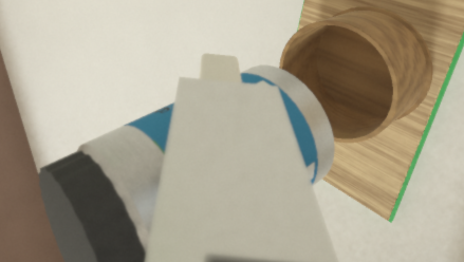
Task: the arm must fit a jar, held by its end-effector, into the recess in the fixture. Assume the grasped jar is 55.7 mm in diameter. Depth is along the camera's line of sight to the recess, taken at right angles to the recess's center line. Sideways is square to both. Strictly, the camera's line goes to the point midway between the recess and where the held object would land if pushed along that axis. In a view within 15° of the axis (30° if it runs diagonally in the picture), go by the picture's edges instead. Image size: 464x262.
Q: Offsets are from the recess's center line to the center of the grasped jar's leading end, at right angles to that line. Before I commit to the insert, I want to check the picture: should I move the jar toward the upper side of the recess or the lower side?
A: Move it toward the upper side in the picture.
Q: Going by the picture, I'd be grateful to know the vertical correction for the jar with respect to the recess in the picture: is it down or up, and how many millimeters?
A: Up, 5.4 mm
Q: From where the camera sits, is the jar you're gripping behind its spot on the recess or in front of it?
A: Behind
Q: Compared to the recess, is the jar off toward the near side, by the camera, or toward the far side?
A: Toward the far side, 7.7 mm.
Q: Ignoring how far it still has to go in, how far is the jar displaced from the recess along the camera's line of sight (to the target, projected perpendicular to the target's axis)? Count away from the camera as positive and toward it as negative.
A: +7.7 mm
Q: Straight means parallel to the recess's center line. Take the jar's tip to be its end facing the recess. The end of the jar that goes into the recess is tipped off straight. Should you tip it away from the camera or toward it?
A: away
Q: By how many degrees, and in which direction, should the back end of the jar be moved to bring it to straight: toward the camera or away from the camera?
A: 8°, toward the camera
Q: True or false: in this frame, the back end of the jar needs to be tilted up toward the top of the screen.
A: True
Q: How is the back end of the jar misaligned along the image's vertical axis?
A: Tilted down
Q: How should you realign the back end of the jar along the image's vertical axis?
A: Tilt it up
